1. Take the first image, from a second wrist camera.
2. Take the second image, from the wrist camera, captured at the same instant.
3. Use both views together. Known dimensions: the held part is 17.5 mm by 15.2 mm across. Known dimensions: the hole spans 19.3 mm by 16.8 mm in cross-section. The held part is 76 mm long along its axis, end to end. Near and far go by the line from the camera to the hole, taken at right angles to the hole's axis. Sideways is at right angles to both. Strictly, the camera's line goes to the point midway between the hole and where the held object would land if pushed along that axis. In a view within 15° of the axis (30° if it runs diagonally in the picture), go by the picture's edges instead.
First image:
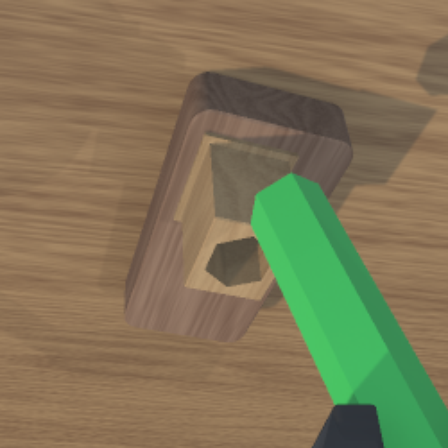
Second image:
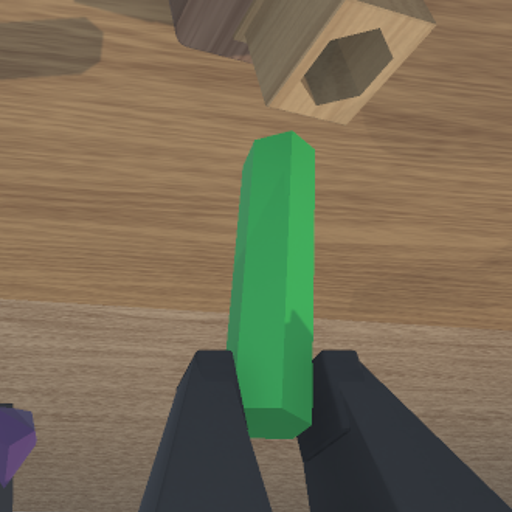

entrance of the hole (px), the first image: (239, 262)
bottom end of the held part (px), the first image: (283, 204)
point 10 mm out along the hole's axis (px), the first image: (242, 290)
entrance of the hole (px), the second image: (345, 69)
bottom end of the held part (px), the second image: (277, 158)
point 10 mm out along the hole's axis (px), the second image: (357, 98)
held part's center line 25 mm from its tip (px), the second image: (273, 230)
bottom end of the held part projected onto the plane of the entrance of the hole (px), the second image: (275, 149)
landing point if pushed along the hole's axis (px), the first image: (282, 194)
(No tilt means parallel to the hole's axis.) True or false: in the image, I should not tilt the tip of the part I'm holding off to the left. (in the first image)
True
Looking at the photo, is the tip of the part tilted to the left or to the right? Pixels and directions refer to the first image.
To the left.
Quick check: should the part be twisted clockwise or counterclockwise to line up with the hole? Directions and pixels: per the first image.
clockwise
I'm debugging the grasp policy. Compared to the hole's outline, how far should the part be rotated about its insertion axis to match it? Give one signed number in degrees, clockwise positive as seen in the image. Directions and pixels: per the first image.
14°
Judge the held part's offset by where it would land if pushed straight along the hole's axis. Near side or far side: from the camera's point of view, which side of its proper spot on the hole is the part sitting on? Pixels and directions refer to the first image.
Near side
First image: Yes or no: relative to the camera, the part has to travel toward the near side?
No
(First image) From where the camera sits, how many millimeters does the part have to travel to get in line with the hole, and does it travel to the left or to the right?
12 mm, to the left
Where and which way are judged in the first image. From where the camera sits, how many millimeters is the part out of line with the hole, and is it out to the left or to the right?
12 mm, to the right
